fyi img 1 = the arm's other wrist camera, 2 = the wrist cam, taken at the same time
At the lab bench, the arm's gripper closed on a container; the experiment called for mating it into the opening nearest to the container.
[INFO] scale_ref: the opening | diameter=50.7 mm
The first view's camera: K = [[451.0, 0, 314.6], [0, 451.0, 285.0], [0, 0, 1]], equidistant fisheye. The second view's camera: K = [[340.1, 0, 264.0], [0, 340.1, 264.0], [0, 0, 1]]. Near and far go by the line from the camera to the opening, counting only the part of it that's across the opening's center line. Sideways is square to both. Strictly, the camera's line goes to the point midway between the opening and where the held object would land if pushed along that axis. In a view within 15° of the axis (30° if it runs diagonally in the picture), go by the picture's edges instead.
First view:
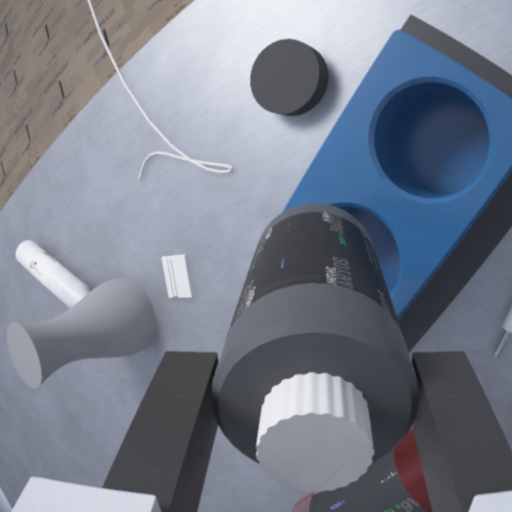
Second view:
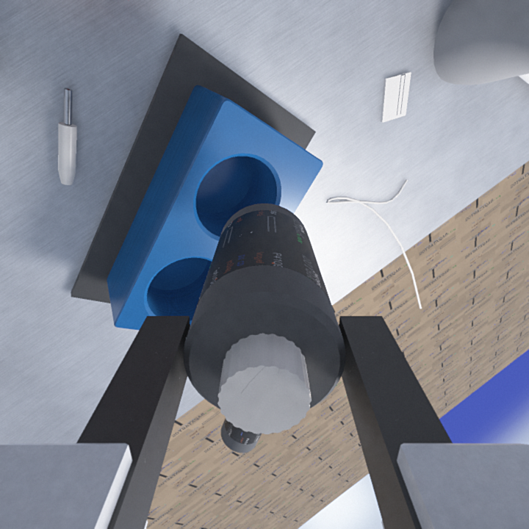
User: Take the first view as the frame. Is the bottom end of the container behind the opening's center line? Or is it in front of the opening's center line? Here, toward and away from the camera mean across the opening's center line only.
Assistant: In front

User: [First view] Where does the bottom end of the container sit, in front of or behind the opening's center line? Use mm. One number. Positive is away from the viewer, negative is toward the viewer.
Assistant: -5.8

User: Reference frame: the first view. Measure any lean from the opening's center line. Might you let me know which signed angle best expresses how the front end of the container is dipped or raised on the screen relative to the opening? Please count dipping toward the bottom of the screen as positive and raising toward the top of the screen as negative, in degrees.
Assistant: -20.8°

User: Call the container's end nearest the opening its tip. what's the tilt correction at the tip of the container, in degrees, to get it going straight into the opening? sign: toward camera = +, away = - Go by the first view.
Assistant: +18.2°

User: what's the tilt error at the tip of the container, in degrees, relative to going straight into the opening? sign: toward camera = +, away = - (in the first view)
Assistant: -18.2°

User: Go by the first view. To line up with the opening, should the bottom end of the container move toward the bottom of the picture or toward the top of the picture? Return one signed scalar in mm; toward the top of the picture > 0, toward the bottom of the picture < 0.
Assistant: -6.1
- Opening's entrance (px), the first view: (345, 261)
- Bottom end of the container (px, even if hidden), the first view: (315, 259)
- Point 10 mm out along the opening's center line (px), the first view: (337, 265)
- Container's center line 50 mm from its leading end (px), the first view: (315, 325)
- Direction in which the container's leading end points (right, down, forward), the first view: [0.00, -0.43, 0.90]
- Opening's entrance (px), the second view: (239, 201)
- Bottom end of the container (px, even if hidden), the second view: (264, 246)
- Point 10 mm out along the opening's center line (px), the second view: (246, 208)
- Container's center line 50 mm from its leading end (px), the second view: (264, 296)
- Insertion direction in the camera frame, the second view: [-0.43, -0.53, 0.73]
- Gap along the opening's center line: 38.1 mm
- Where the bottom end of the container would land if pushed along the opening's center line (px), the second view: (236, 214)
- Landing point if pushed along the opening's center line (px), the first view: (350, 244)
